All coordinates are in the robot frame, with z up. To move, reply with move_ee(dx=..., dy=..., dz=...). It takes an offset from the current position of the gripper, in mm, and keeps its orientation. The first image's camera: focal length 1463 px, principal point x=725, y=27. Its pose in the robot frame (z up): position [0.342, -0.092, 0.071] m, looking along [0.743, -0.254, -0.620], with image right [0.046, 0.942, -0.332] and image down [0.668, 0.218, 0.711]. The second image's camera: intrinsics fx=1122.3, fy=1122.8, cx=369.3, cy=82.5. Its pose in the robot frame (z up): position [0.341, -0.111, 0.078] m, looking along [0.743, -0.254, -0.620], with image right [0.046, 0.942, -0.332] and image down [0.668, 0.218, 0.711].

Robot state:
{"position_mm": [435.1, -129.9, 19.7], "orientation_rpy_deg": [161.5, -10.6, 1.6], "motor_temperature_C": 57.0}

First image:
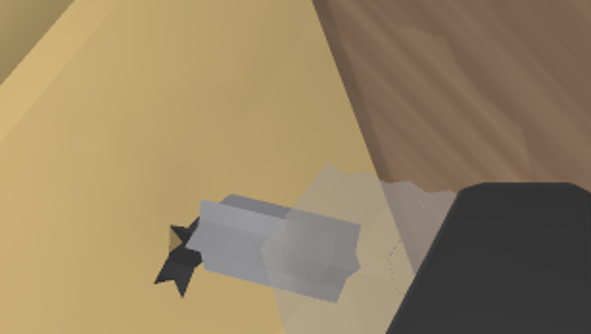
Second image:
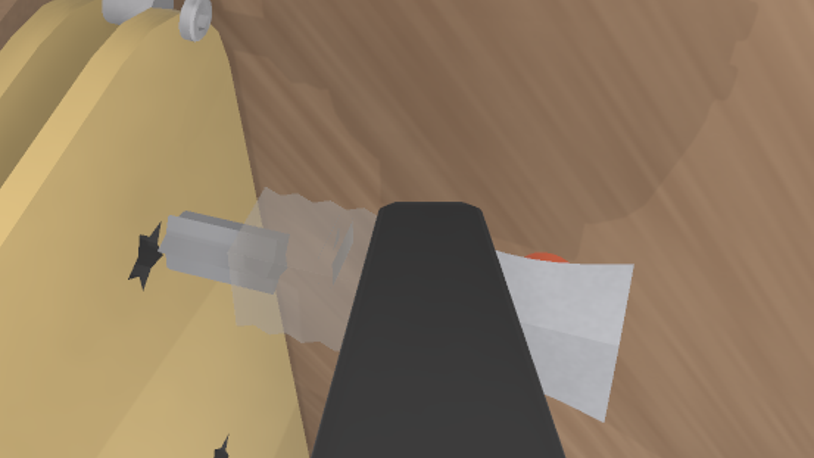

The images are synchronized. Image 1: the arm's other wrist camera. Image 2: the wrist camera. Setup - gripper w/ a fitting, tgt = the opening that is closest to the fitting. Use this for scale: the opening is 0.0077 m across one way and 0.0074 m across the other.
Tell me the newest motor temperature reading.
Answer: 57.0 C
